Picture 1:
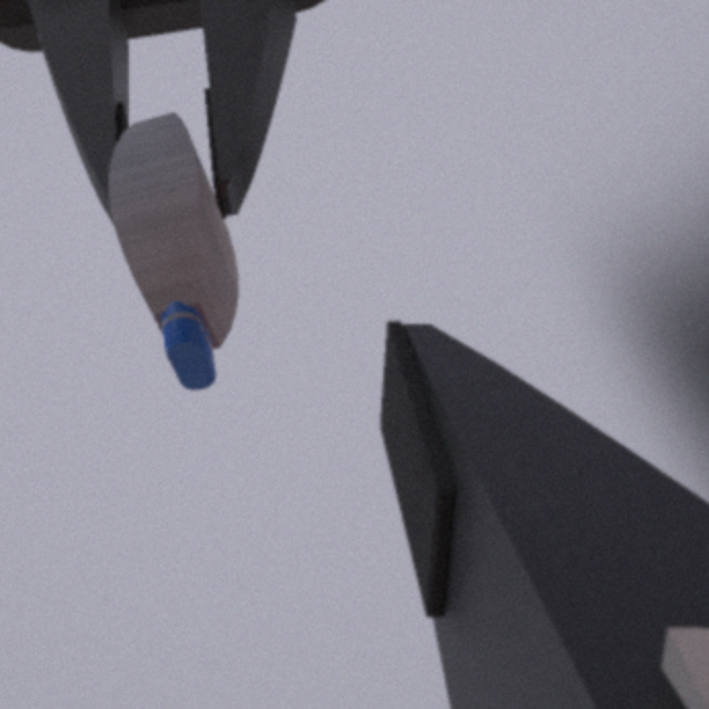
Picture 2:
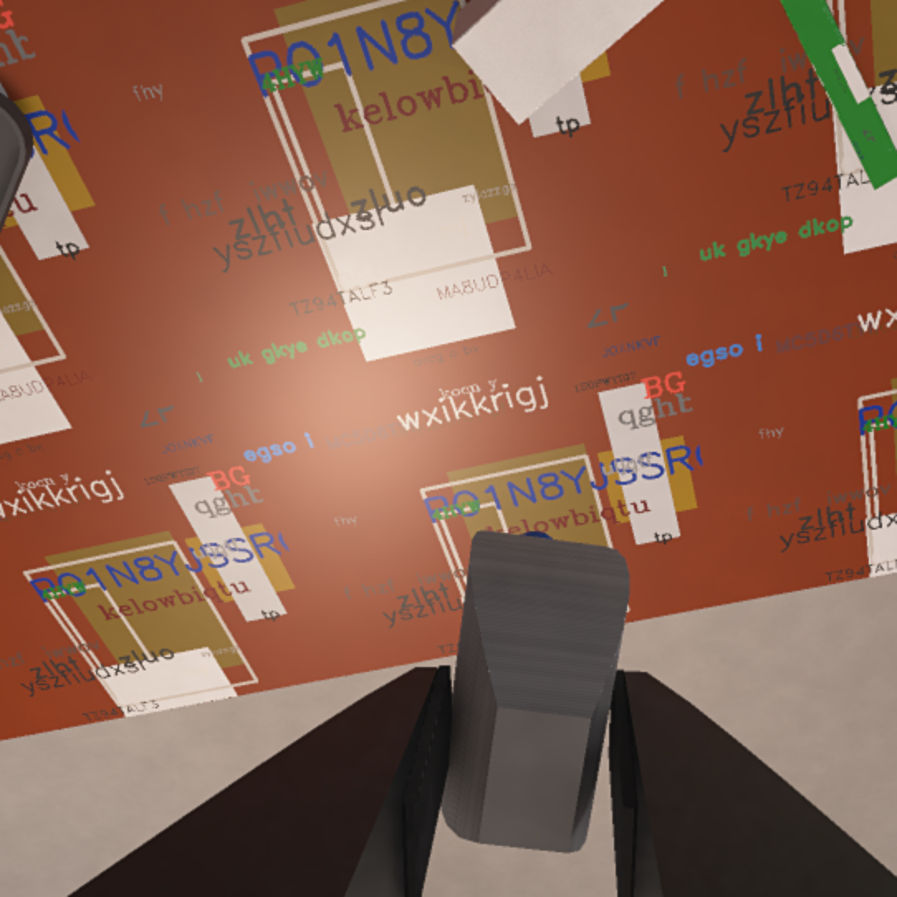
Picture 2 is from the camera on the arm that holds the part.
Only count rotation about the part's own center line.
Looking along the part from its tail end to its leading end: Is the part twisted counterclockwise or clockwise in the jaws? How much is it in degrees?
clockwise, 7°
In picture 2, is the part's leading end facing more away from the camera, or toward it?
away
